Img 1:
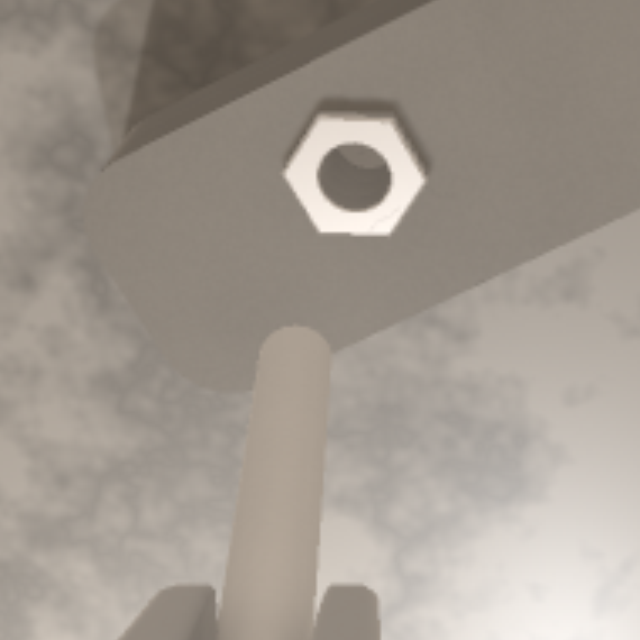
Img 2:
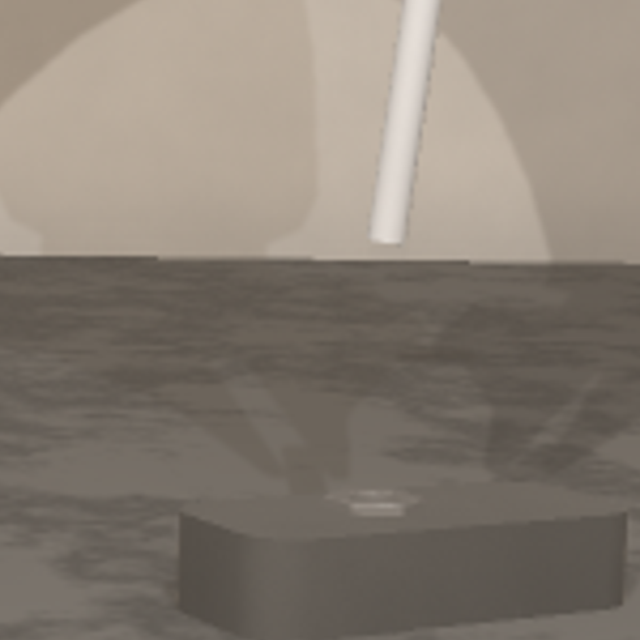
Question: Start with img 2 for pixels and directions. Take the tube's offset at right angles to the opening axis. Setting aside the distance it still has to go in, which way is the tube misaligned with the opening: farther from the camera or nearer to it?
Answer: Nearer
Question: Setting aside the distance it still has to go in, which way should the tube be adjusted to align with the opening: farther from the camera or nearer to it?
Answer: Farther
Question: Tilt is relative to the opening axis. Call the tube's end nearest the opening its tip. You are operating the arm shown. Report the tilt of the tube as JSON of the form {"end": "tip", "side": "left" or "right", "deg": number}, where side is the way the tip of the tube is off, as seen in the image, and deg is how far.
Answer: {"end": "tip", "side": "left", "deg": 6}
